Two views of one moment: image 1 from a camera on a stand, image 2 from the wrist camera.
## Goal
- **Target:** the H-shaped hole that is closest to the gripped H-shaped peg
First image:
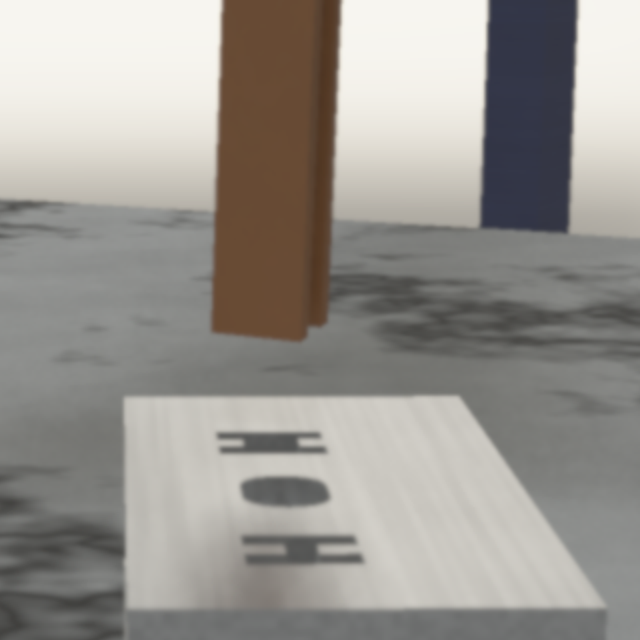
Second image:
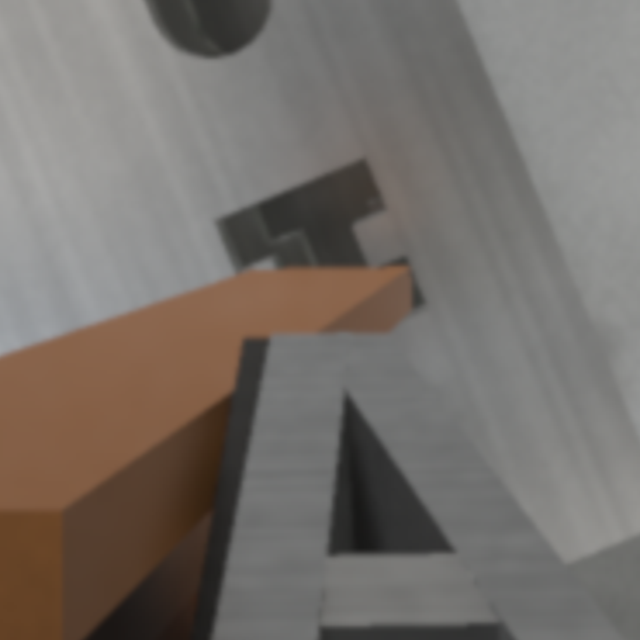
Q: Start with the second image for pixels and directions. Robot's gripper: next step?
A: Swing the gripped H-shaped peg's back end 3° right and 3° down in the image, pivoting on its tip. Twist it 21° counterclockwise, as seen from its back end. Shift the gripped H-shaped peg 1.5 mm left and 3.5 mm up in the image. Then guide it straight in.
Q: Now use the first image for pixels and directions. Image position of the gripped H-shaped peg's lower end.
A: [269, 327]
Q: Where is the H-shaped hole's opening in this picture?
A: [271, 442]
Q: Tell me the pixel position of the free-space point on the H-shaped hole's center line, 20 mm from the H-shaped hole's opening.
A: [273, 236]
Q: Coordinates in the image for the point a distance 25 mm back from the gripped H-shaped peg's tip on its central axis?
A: [279, 68]
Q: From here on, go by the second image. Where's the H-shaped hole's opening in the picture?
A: [321, 265]
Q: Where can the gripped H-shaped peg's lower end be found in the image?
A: [332, 348]
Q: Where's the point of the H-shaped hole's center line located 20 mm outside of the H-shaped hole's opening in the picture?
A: [290, 308]
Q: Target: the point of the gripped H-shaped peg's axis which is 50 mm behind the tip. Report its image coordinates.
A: [136, 509]
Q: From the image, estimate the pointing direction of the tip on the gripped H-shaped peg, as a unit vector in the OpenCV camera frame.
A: [0.06, 0.08, 1.00]
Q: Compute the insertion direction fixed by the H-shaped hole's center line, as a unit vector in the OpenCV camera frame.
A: [0.02, 0.02, 1.00]
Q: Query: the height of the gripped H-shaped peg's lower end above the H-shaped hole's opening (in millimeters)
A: 10.6 mm
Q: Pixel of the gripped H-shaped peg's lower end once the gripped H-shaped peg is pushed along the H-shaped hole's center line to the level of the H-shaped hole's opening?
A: [345, 321]
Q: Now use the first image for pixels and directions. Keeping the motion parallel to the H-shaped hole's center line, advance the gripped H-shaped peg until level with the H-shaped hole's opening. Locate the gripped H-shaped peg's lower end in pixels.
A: [268, 434]
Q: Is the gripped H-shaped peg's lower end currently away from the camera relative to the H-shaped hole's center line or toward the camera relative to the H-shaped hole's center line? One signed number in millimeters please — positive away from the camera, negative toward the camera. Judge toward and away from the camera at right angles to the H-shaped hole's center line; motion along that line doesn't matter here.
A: 3.8
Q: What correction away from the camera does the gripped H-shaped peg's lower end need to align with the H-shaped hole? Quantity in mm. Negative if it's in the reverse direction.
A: -3.8
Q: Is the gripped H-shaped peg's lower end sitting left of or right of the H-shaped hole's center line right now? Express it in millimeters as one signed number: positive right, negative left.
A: -0.3
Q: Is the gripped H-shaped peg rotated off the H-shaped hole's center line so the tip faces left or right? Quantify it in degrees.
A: Left, 1°
